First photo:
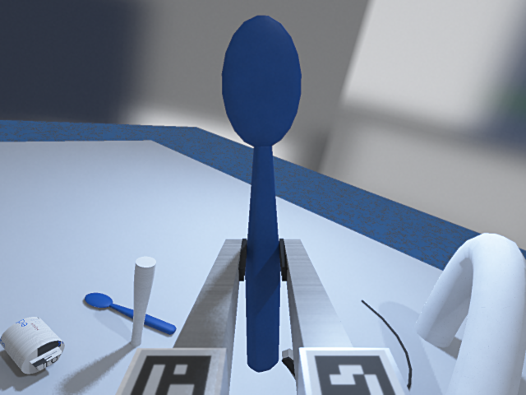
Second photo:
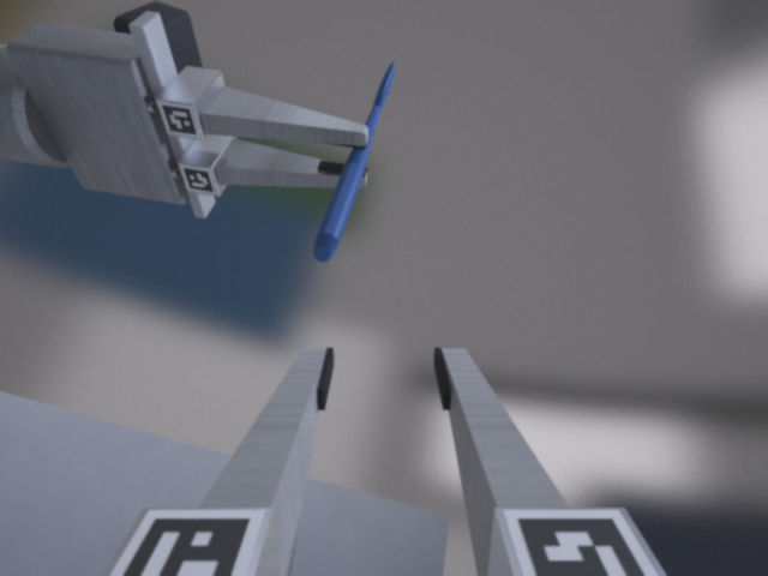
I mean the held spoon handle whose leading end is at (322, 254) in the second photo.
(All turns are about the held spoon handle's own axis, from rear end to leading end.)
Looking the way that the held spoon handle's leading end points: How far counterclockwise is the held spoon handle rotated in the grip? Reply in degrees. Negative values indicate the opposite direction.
17
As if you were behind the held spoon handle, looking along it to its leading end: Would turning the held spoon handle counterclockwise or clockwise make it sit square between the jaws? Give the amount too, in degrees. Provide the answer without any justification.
clockwise, 17 degrees
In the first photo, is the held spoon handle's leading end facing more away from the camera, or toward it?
away
